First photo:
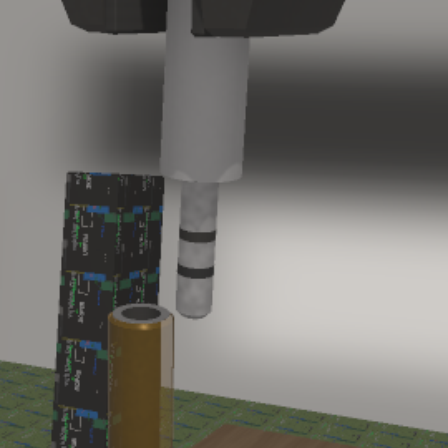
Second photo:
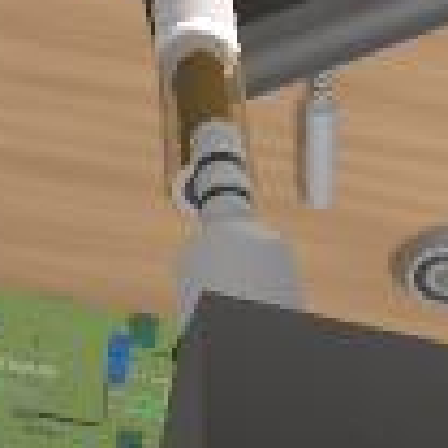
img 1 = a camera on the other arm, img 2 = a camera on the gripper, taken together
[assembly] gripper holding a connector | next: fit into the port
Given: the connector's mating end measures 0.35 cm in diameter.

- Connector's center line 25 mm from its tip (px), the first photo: (206, 56)
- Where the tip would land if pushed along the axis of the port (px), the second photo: (214, 130)
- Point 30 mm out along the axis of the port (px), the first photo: (143, 8)
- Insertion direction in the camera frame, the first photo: [-0.01, 0.99, 0.13]
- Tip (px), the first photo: (193, 314)
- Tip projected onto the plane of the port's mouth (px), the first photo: (193, 320)
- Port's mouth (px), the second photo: (211, 189)
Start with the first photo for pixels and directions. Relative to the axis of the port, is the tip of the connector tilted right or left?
Left
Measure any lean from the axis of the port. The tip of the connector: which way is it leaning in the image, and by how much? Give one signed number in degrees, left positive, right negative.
2°
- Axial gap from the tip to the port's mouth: 0.7 mm
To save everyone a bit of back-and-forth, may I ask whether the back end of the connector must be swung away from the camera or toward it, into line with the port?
Away
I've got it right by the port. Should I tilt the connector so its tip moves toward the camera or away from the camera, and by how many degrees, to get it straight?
Tip toward the camera, 2°
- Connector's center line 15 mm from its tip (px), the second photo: (235, 278)
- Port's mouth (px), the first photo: (141, 313)
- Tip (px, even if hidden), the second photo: (214, 136)
